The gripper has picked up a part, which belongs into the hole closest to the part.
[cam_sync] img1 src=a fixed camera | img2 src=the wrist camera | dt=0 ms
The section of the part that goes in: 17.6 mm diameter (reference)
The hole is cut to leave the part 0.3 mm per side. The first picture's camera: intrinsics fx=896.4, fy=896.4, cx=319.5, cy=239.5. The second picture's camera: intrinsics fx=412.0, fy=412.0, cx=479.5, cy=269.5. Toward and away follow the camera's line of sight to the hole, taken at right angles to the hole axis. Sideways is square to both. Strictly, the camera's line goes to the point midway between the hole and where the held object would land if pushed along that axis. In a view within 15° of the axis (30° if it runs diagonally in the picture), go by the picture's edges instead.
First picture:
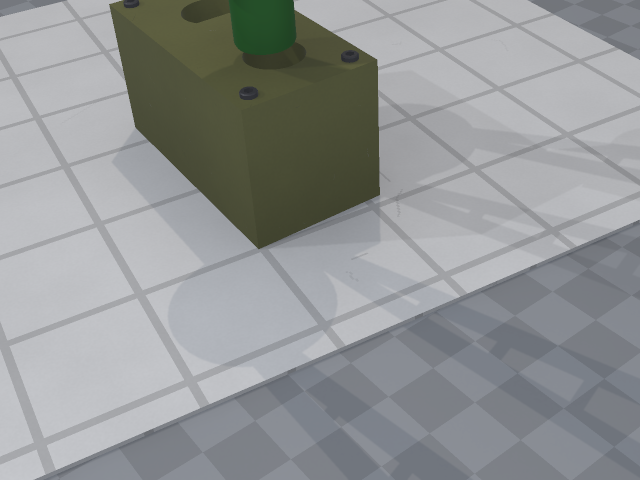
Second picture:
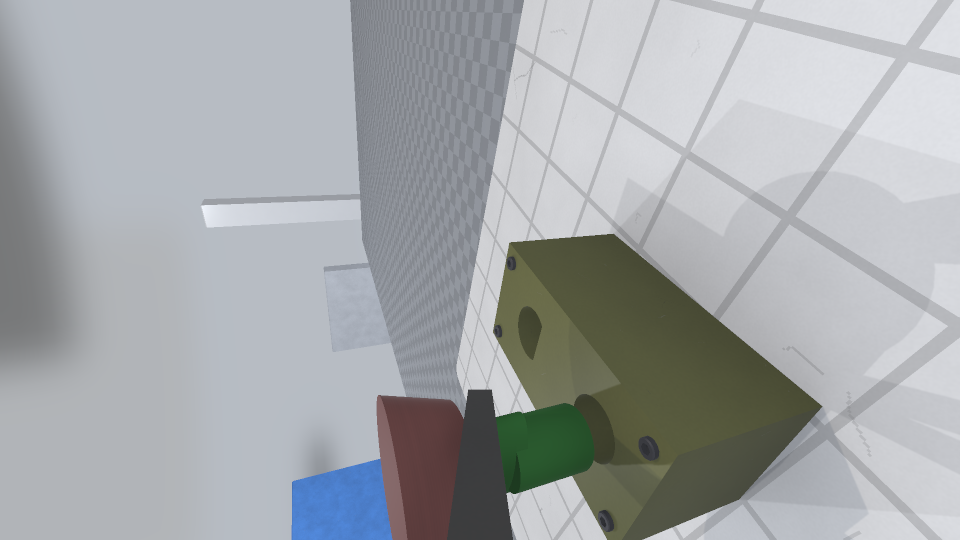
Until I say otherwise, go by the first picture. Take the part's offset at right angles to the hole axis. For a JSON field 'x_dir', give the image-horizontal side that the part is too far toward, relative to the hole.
left
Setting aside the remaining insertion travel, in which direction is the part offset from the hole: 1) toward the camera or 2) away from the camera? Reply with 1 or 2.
1
